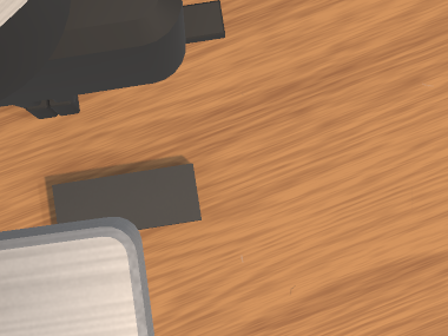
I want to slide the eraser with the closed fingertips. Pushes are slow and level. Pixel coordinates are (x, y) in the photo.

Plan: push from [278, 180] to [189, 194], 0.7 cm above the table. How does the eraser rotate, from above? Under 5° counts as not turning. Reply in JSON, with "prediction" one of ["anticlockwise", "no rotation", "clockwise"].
{"prediction": "no rotation"}
